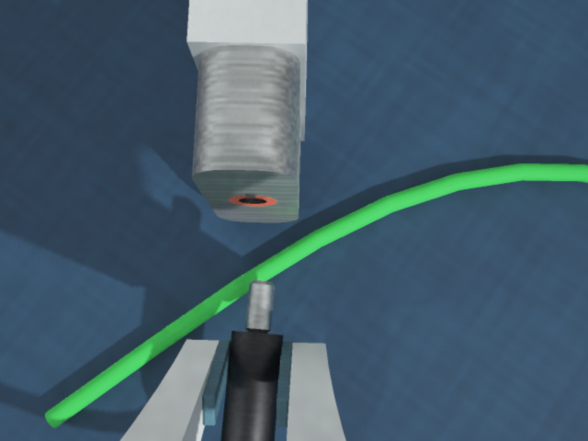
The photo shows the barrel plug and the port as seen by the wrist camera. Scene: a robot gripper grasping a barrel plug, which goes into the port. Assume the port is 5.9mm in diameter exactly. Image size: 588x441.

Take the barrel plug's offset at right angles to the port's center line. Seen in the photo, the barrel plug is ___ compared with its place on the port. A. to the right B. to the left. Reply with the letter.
A

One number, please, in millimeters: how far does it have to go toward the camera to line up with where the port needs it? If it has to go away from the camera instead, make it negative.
+7.0 mm

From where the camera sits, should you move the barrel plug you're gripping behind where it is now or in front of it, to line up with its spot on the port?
In front

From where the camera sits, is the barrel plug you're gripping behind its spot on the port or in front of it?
Behind

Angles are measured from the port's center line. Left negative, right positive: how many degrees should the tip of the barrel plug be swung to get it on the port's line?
-3°
